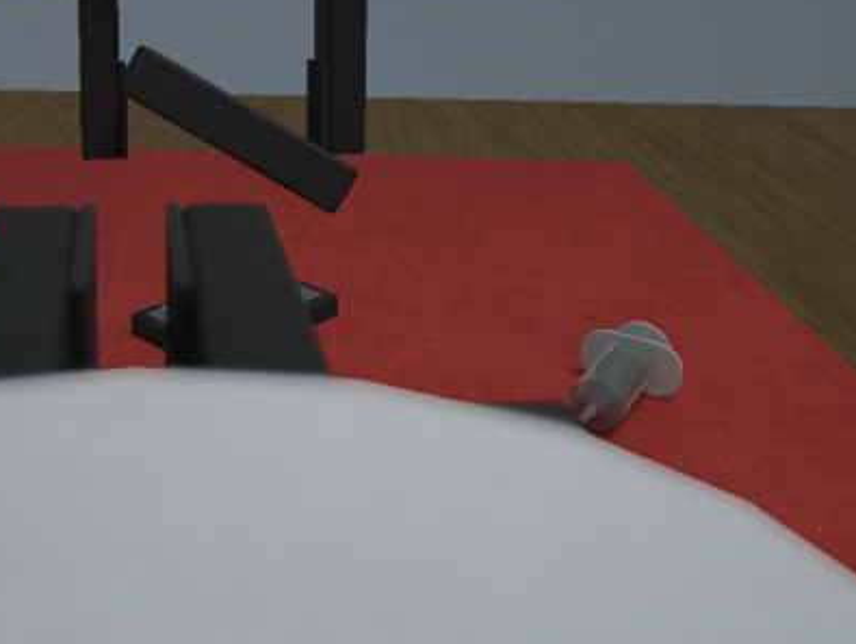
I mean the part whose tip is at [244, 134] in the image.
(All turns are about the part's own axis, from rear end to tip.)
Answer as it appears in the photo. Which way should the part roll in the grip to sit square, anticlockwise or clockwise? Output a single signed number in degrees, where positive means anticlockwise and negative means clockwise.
31
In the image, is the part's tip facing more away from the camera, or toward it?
Toward
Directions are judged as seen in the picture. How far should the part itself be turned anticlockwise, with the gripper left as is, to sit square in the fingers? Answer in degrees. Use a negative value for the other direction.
31
